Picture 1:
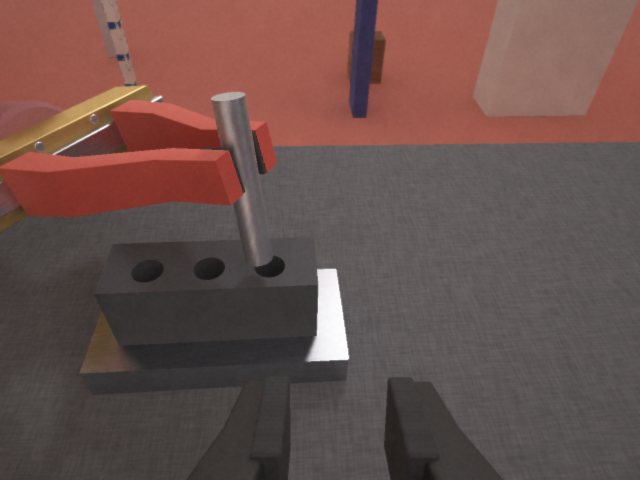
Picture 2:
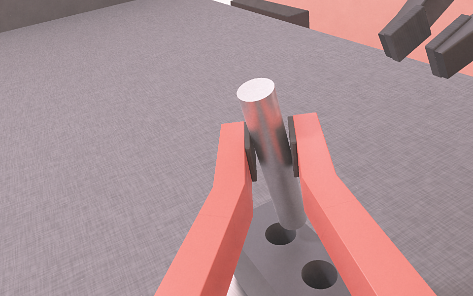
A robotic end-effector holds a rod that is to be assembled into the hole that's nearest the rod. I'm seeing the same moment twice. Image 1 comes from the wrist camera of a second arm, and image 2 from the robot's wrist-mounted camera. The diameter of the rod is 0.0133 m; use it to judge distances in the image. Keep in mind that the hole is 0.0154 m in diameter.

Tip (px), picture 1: (259, 258)
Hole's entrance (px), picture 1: (269, 266)
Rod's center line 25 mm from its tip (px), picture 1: (250, 211)
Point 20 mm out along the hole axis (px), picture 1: (267, 236)
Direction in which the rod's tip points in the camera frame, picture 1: [0.09, 0.85, 0.52]
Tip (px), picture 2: (292, 218)
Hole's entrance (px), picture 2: (280, 233)
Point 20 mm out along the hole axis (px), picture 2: (277, 202)
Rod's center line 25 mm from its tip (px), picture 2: (282, 184)
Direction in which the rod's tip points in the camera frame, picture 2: [0.27, 0.70, 0.66]
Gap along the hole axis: 10.7 mm
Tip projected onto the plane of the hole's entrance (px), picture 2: (294, 234)
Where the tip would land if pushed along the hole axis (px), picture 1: (260, 273)
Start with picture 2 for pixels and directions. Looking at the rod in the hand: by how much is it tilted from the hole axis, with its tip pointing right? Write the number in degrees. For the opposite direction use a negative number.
7.0
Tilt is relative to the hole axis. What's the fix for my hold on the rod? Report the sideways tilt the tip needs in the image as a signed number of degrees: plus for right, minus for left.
-7.0°
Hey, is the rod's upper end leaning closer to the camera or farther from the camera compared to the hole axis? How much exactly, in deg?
10.5 deg closer
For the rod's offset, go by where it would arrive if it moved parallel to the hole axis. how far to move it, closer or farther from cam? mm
farther, 1.3 mm
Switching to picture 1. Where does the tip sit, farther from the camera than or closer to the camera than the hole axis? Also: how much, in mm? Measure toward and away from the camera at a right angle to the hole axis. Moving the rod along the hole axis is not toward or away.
4.6 mm closer
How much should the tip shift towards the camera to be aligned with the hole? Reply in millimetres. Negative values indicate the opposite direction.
-4.6
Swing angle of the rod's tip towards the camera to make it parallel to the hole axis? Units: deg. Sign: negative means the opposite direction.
-11.8
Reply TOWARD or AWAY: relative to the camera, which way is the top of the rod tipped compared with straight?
AWAY
